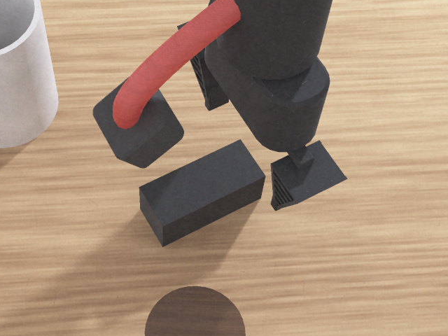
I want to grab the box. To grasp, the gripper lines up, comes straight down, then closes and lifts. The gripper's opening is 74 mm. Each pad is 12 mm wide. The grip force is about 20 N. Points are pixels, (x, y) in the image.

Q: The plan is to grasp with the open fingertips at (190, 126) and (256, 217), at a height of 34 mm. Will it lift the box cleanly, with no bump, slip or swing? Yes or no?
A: No
